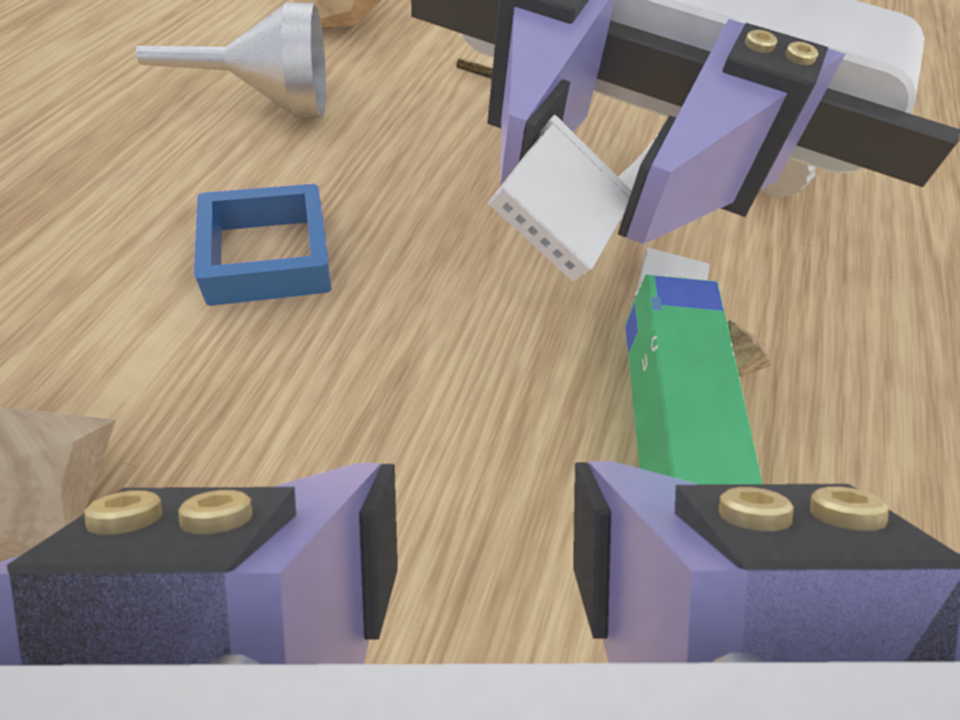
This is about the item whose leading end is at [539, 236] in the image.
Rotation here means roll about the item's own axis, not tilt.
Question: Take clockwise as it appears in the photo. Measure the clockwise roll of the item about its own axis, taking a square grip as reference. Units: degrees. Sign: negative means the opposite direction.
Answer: 28
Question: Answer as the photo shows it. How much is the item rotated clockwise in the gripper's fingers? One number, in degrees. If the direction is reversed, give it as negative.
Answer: 28
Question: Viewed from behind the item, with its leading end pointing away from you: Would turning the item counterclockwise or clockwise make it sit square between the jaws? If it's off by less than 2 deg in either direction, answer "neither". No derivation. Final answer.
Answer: clockwise
